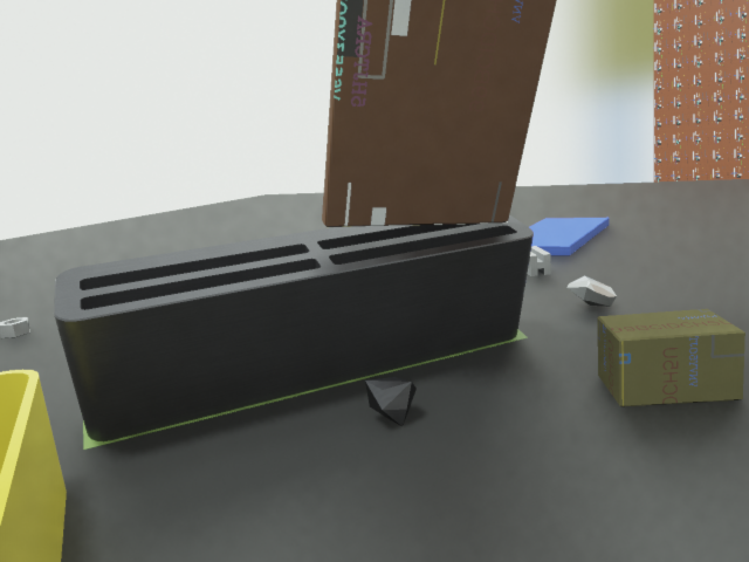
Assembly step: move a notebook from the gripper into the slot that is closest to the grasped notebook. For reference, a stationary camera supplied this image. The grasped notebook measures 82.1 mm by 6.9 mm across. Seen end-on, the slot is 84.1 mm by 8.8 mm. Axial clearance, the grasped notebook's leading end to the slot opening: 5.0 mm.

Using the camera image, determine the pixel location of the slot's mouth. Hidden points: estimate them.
(412, 230)
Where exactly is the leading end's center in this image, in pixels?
(418, 222)
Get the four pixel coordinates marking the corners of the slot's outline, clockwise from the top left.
(315, 241), (490, 213), (501, 220), (322, 250)
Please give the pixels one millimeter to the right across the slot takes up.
2.3
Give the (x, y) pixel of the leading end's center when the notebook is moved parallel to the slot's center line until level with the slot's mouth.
(417, 233)
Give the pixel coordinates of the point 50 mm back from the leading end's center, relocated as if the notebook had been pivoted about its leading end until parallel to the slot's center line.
(425, 102)
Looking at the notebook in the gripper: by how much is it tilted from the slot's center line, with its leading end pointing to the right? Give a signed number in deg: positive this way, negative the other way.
-4
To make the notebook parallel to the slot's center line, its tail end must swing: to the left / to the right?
left
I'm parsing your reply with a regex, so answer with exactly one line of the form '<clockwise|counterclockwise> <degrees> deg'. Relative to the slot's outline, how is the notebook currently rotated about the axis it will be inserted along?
clockwise 6 deg
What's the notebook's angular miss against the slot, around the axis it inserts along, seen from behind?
6 degrees clockwise
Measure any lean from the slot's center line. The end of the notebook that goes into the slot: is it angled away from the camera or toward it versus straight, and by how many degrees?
Toward the camera, 2°
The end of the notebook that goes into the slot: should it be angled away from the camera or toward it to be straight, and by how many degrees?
Away from the camera, 2°
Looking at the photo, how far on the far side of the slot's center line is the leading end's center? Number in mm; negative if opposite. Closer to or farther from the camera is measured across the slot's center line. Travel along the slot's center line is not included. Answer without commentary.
-3
